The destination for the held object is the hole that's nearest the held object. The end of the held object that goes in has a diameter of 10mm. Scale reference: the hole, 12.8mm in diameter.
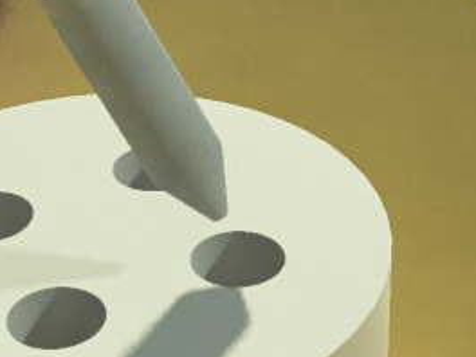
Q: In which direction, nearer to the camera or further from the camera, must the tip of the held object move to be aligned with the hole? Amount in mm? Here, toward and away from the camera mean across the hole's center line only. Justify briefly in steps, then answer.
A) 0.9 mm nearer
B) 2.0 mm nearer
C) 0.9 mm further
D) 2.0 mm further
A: Tip at (219, 214), hole at (237, 258)
Gap along the axis ≈ 8.4 mm
Pushed straight in, it lands at (221, 267)
Its miss has a component of 9.0 px nearer to the camera
Scale that way ≈ 4.48 px/mm
Offset = 9.0 / 4.48 = 2.0 mm
Answer: D

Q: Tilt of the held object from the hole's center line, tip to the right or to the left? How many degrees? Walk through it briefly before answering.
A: Tip at (219, 214)
30 mm back along its center line: (105, 31)
If it were straight, that would be at (212, 5)
The difference has a component of 108.4 px to the left
At about 8.36 px/mm, that's 108.4 / 8.36 = 13.0 mm
Its upper end leans asin(13.0 / 30) = 26° that way, so its tip points to the right
Answer: Right, 26°

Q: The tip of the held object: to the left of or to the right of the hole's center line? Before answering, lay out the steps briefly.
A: Tip at (219, 214), hole at (237, 258)
Gap along the axis ≈ 8.4 mm
Pushed straight in, it lands at (221, 267)
Its miss has a component of 16.6 px to the left
Scale that way ≈ 7.56 px/mm
Offset = 16.6 / 7.56 = 2.2 mm
Answer: Left
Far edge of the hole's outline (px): (236, 231)
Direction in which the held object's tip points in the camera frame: [0.46, 0.77, 0.43]
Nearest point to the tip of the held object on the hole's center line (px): (236, 205)
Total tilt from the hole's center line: 26°
